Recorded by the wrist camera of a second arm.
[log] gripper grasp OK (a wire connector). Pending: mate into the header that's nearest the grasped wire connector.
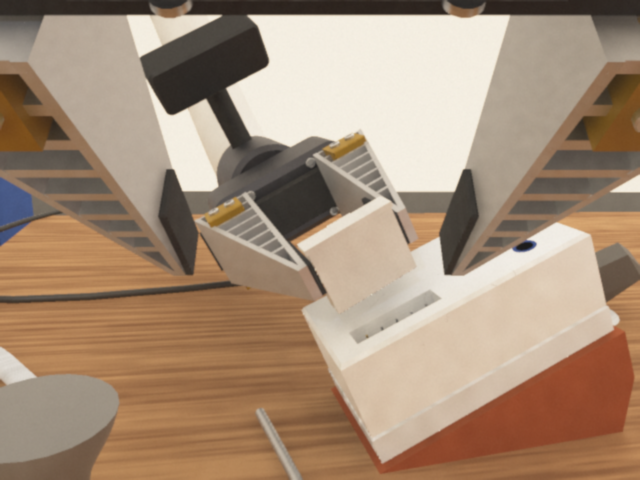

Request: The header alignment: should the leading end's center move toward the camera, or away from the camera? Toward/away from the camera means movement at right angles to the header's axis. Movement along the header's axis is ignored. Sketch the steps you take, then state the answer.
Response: Leading end at (374, 286), header at (394, 315)
Gap along the axis ≈ 7.9 mm
Pushed straight in, it lands at (381, 304)
Its miss has a component of 15.7 px away from the camera
Scale that way ≈ 1.44 px/mm
Offset = 15.7 / 1.44 = 10.9 mm
Answer: Toward
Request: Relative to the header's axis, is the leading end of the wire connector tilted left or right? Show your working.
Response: Leading end at (374, 286)
20 mm back along its center line: (352, 241)
If it were straight, that would be at (355, 239)
The difference has a component of 3.0 px left
At about 2.86 px/mm, that's 3.0 / 2.86 = 1.0 mm
Its back end leans asin(1.0 / 20) = 3° that way, so its leading end points right
Answer: Right
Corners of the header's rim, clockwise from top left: (348, 332), (429, 289), (442, 298), (357, 344)
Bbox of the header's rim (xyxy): [348, 289, 442, 344]
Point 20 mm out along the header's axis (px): (375, 268)
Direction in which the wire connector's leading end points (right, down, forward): [0.42, 0.83, 0.37]
